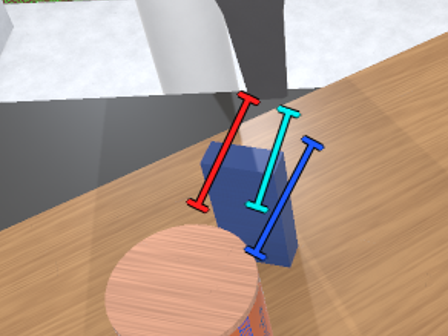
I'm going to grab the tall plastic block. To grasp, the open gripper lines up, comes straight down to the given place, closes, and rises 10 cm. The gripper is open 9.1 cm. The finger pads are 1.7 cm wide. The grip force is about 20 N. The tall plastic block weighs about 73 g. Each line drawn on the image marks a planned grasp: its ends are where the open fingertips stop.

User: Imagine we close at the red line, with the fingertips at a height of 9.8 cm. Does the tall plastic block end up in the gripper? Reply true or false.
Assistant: false
